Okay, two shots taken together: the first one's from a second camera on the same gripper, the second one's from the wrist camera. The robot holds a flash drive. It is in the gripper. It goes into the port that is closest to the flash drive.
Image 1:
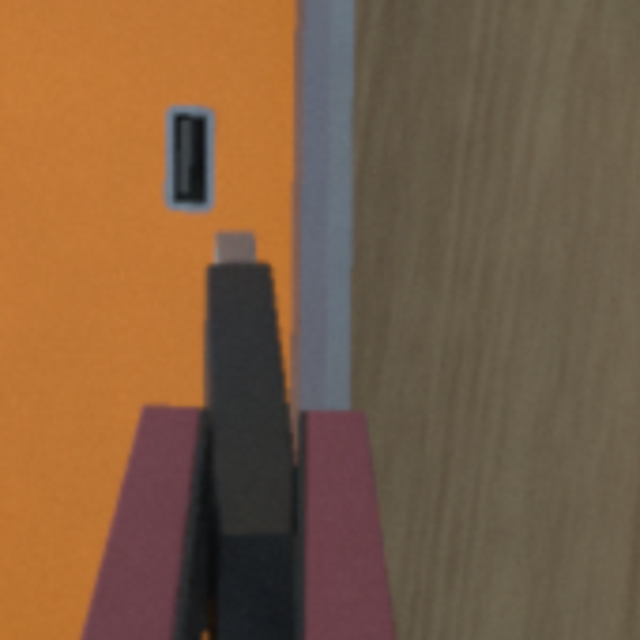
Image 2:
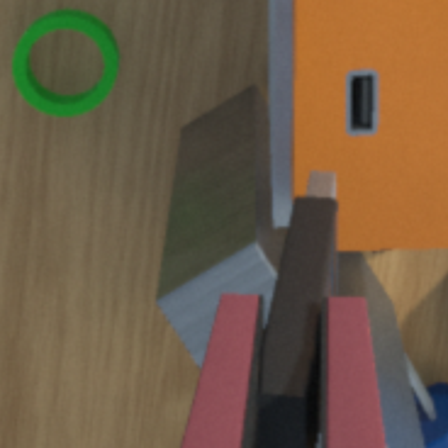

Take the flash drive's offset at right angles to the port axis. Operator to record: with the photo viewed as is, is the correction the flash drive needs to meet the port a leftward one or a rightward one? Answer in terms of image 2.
Rightward
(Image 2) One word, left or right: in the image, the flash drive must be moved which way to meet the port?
right
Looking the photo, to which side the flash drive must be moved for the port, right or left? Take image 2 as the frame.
Right
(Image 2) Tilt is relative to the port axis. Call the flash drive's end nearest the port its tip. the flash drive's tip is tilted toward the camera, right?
no
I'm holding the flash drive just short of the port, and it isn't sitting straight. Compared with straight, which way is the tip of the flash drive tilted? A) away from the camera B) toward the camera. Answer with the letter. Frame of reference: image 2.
A
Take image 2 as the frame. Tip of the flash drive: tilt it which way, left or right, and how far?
9° to the left
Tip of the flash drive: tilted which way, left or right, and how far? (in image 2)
9° to the right
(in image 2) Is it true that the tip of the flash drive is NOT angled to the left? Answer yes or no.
yes
